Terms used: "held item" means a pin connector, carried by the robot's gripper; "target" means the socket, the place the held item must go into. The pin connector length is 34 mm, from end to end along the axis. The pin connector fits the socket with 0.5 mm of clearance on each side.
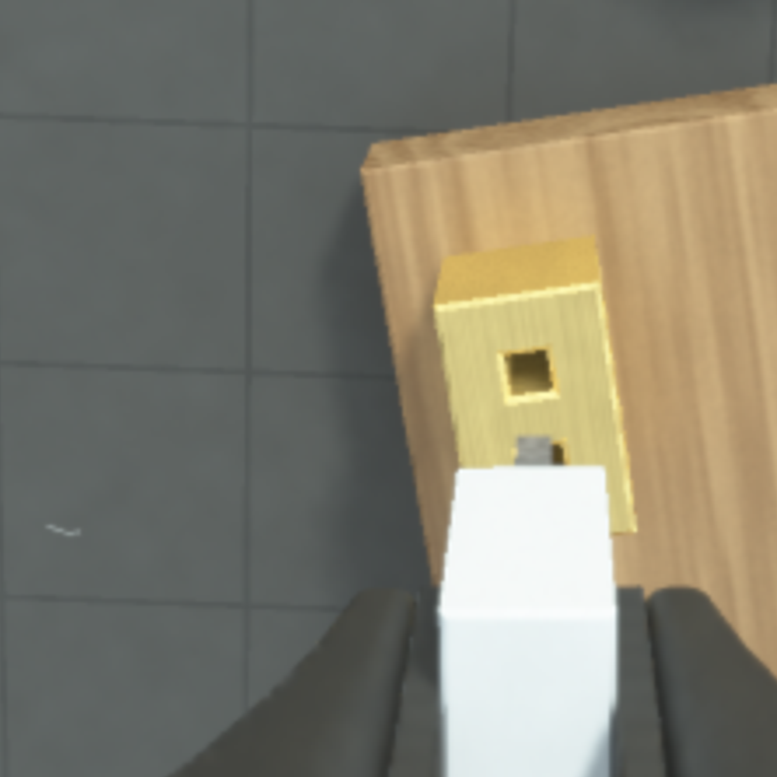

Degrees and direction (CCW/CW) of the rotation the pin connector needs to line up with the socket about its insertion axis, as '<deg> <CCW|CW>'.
8.2 CCW
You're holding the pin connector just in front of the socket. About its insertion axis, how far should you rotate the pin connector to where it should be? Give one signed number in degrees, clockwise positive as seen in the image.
-8.2°
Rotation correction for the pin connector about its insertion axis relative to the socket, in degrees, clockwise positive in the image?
-8.2
